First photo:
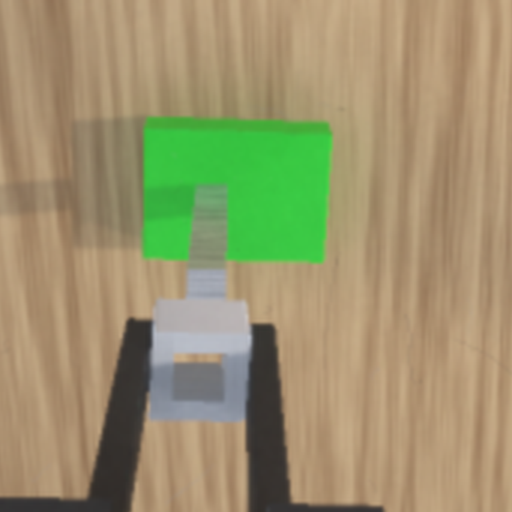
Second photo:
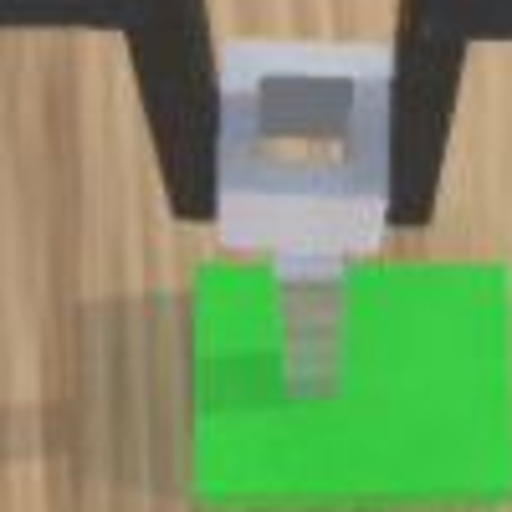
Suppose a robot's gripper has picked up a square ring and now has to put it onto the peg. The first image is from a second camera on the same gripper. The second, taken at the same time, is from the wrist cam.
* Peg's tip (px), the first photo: (206, 287)
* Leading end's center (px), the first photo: (198, 340)
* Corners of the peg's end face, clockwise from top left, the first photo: (186, 269), (226, 270), (225, 305), (186, 305)
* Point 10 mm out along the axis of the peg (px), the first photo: (205, 309)
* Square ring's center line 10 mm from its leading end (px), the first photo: (199, 365)
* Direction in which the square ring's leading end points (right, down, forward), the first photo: [-0.12, -0.24, 0.96]
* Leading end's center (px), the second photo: (300, 178)
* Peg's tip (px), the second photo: (309, 249)
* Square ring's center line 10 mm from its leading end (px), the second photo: (303, 136)
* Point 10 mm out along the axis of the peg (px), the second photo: (308, 218)
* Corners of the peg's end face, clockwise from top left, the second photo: (275, 217), (342, 217), (343, 281), (275, 281)
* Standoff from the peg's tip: 22.5 mm
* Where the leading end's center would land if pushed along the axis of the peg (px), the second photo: (302, 251)
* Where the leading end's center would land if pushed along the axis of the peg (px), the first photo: (202, 288)

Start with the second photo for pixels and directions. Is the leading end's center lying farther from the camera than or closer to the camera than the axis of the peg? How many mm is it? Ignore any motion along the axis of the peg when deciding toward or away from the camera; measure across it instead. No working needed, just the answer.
0.2 mm closer

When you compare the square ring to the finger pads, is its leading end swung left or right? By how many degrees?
3° left

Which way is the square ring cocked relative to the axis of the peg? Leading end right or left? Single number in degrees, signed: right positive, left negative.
-3

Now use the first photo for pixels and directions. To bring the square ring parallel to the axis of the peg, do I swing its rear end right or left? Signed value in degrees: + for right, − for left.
-3
